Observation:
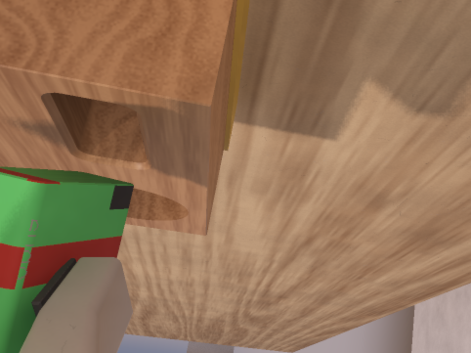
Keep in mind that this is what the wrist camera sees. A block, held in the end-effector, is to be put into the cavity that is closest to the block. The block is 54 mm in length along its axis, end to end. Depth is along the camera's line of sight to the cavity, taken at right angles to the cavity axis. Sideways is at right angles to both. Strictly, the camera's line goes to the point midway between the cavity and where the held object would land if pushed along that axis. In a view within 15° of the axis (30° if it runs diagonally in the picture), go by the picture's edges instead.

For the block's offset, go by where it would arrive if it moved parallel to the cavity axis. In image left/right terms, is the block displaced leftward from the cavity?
Yes
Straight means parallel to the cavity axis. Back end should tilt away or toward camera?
toward
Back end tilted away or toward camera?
away
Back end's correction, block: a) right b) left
b
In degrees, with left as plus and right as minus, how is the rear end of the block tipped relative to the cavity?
-2°
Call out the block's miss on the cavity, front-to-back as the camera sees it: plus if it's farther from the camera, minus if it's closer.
-11 mm
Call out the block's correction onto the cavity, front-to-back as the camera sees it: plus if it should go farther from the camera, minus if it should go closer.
+11 mm
